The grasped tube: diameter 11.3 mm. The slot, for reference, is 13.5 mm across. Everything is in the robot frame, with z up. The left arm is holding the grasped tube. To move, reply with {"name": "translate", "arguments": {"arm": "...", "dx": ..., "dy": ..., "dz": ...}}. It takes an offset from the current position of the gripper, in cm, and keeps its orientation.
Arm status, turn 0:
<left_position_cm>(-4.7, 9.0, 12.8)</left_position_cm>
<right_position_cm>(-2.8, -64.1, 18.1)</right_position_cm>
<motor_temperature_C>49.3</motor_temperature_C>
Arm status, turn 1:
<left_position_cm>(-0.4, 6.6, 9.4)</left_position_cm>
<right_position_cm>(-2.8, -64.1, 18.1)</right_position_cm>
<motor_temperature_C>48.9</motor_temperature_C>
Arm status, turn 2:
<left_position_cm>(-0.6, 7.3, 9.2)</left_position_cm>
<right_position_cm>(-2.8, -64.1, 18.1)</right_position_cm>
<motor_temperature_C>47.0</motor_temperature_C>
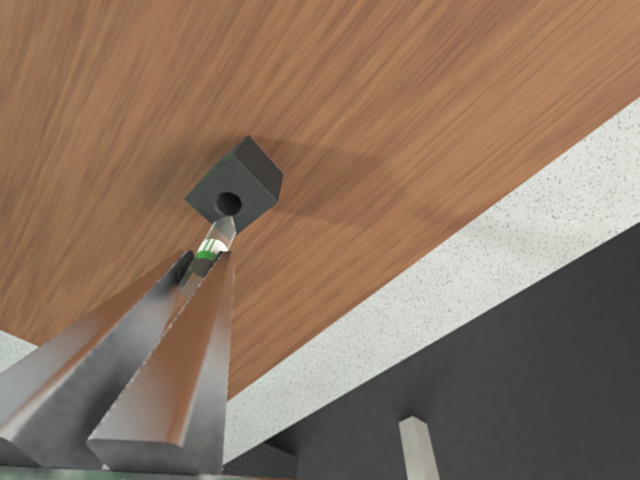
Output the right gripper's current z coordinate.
18.1 cm

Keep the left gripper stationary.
{"name": "translate", "arguments": {"arm": "left", "dx": 0.0, "dy": 0.0, "dz": 0.0}}

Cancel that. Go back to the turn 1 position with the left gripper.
{"name": "translate", "arguments": {"arm": "left", "dx": 0.2, "dy": -0.7, "dz": 0.2}}

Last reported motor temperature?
47.0 C
